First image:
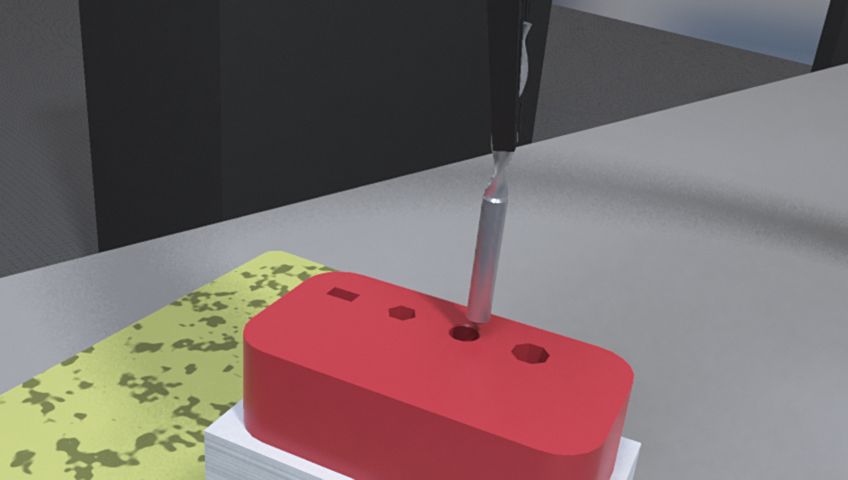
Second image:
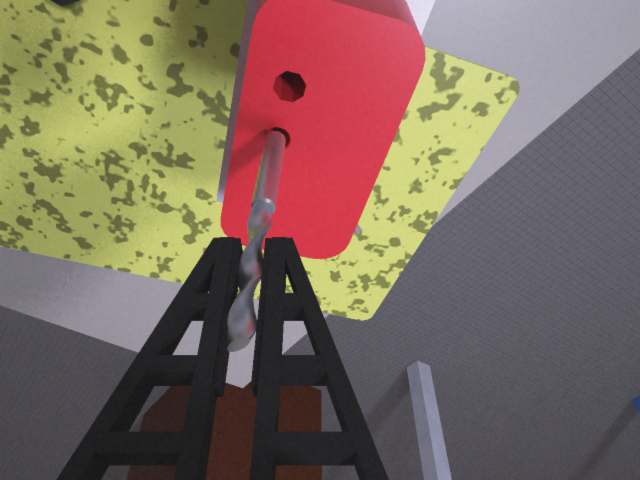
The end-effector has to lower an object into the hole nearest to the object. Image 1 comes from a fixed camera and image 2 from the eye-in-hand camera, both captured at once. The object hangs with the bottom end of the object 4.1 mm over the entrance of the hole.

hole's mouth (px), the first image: [464, 332]
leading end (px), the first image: [477, 319]
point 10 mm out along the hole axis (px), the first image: [468, 295]
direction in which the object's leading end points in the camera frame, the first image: [-0.11, 0.91, 0.39]
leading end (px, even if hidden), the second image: [275, 138]
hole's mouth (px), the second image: [277, 139]
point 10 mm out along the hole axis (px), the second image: [275, 159]
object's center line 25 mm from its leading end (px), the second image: [265, 194]
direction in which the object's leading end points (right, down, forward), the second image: [0.03, -0.68, 0.74]
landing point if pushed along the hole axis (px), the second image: [276, 131]
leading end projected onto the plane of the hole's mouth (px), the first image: [475, 334]
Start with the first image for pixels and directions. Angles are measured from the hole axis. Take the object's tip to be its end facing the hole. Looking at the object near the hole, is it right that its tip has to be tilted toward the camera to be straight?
No
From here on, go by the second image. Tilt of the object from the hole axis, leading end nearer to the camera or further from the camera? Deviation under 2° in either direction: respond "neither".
neither
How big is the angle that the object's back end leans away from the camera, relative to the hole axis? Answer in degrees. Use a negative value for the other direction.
-1
